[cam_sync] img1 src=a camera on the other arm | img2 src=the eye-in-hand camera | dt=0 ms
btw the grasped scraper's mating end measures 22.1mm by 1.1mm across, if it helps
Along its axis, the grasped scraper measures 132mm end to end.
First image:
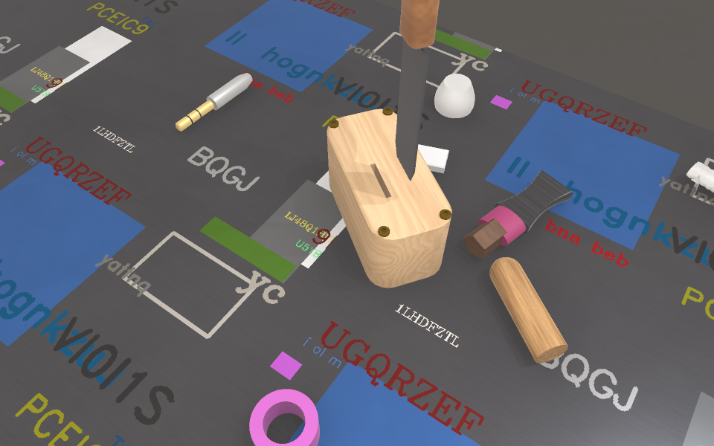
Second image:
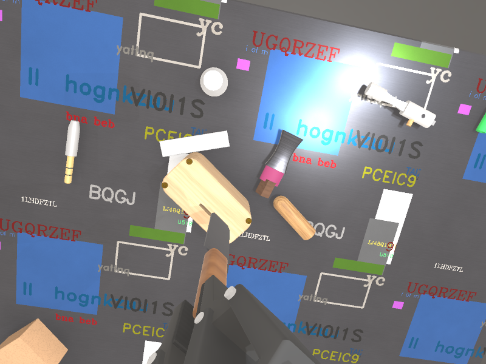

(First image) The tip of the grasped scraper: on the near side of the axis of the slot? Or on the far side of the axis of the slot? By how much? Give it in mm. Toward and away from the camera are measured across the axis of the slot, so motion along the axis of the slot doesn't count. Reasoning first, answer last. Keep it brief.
The first image: tip at (403, 168), slot at (380, 180)
The second image: tip at (220, 219), slot at (208, 212)
Let g be the gap along the axis, d the offset away from the first image's camera, and s the offset to the right in the first image
s ≈ 11.0 mm
In the first image it looks 6.4 mm out along the axis: 0.67 g + 0.74 d - 0.02 s = 6.4
In the second image it looks 2.8 mm out along the axis: 0.33 g - 0.78 d - 0.52 s = 2.8
Solving: g = 15.0 mm, d = -4.6 mm
=> 4.6 mm to the near side
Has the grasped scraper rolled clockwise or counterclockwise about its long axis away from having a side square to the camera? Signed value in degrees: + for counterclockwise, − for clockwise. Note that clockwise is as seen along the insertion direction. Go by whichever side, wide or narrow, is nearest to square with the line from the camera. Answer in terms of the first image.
26
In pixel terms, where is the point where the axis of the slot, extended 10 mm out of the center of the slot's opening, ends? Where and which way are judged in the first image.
(381, 166)
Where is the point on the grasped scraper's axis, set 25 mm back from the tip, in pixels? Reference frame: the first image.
(407, 130)
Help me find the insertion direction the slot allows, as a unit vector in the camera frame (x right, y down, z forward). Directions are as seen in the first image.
[-0.01, 0.61, 0.79]
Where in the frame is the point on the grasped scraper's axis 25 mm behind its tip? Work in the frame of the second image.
(219, 229)
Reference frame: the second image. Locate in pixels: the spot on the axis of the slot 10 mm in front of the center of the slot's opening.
(207, 216)
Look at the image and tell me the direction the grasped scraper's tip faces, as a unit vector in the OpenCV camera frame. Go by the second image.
[-0.03, -0.22, 0.97]
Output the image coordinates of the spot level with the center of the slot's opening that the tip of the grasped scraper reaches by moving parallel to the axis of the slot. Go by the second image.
(221, 213)
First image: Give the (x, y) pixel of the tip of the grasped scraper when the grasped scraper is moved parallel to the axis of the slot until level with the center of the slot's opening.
(401, 188)
